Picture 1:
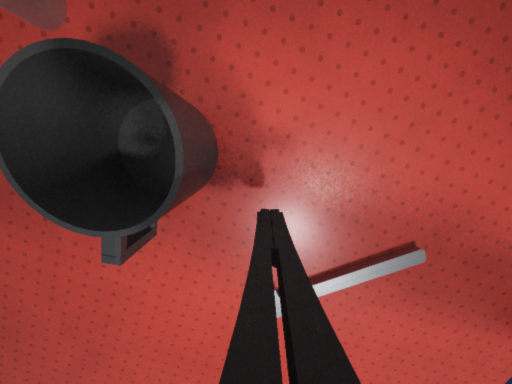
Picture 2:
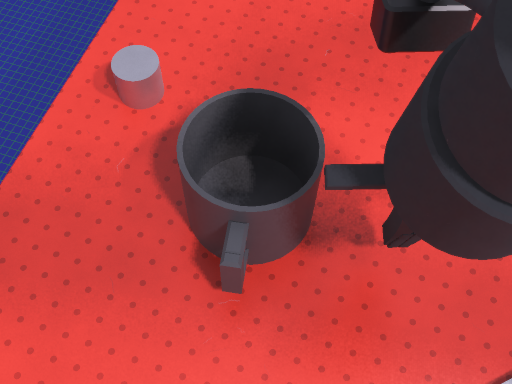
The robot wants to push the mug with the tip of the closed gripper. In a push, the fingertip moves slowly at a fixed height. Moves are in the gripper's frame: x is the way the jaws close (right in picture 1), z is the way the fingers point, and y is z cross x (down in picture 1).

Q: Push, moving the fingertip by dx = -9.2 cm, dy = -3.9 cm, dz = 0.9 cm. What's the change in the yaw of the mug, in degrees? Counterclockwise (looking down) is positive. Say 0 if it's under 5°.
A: 0

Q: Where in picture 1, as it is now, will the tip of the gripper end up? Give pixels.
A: [129, 156]

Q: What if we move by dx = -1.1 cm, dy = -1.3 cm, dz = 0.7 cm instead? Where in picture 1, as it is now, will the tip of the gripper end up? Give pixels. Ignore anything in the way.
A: [254, 196]

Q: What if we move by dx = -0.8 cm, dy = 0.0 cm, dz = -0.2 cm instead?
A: [258, 218]

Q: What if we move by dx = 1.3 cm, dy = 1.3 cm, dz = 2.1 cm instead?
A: [282, 216]

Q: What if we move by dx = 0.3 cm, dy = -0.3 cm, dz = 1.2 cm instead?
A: [273, 204]

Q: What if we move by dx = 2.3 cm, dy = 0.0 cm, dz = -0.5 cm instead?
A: [304, 222]

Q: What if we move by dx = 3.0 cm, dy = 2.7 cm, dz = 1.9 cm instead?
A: [300, 230]
